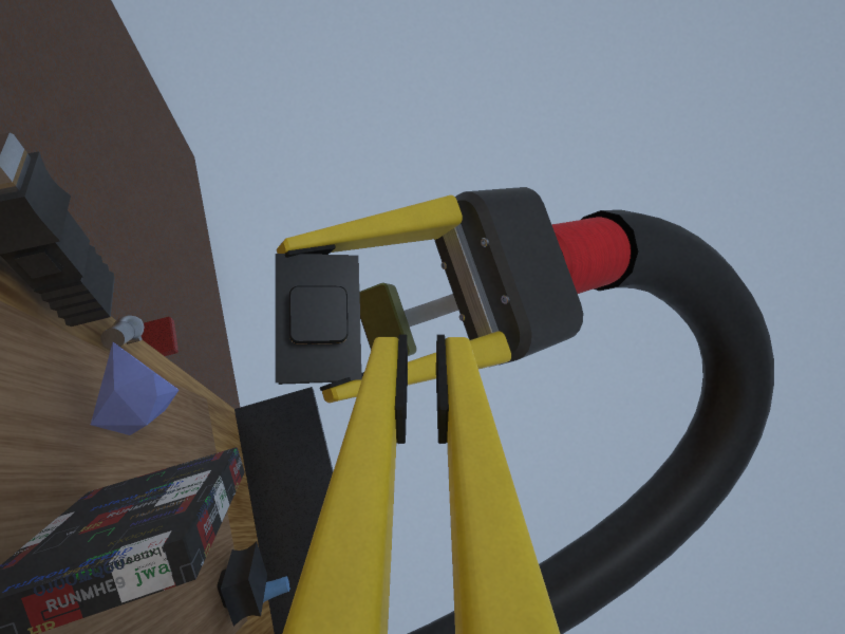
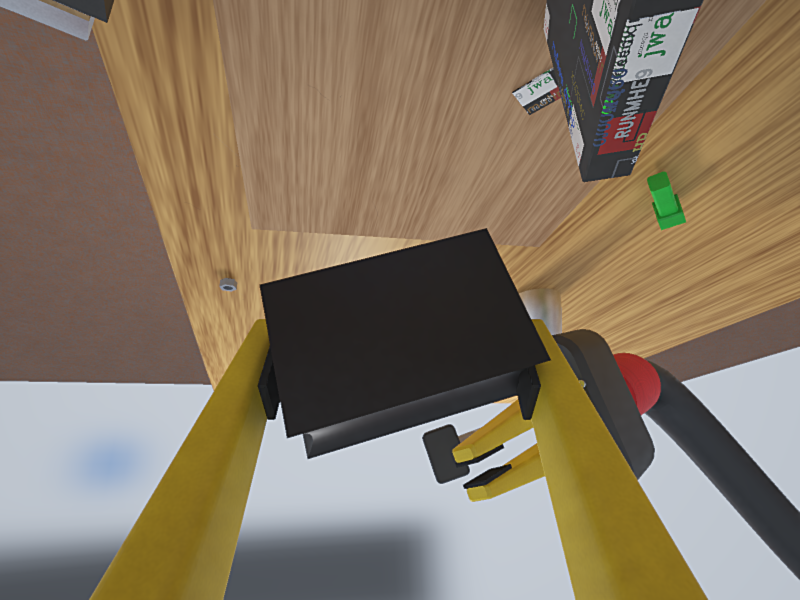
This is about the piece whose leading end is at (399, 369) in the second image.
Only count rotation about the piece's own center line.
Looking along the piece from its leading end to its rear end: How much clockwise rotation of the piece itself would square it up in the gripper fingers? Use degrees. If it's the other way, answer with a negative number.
-17

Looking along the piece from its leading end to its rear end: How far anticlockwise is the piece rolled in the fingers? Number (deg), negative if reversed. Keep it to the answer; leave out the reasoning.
-17

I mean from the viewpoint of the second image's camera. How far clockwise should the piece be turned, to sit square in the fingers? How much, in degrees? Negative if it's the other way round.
17

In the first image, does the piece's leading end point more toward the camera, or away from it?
toward
